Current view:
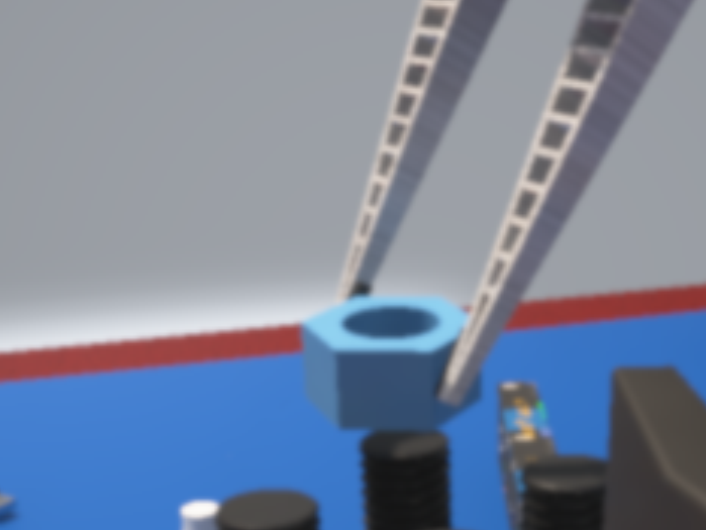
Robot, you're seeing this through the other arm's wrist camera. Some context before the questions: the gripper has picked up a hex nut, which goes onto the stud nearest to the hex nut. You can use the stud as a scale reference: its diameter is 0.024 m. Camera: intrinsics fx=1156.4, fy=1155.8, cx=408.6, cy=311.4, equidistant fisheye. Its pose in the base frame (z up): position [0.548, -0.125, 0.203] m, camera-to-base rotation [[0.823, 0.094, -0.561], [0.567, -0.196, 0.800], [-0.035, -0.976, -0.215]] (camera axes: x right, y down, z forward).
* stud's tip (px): (404, 439)
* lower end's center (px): (393, 399)
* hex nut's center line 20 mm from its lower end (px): (391, 323)
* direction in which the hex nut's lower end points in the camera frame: [0.02, 0.95, 0.33]
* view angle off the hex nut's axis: 67°
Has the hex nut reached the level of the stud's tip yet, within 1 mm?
no
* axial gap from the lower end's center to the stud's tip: 10.9 mm
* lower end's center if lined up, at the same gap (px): (402, 397)
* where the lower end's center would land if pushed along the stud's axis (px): (394, 440)
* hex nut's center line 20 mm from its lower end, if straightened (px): (390, 320)
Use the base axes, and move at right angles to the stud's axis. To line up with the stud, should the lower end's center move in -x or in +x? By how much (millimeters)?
+x, 1.5 mm
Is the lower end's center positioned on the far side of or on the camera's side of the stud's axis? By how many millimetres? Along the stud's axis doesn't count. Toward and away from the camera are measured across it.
Unclear from this view: probably between 4.0 mm to the camera's side and 7.0 mm to the far side. I'd look again from closer, or from another side.
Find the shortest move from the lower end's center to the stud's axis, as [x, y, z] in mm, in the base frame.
[1.5, 2.0, 0.0]
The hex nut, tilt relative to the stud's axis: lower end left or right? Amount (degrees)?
left, 1°
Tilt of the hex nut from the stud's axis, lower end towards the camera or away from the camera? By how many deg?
away, 7°
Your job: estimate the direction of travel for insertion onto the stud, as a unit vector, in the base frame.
[0.00, 0.00, -1.00]
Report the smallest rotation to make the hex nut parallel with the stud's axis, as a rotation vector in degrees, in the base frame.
[-5, -4, 0]
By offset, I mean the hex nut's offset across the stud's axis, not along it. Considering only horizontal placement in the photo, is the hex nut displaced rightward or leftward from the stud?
It's displaced leftward.
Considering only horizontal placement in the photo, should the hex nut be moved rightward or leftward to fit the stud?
It should be moved rightward.
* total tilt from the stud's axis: 7°
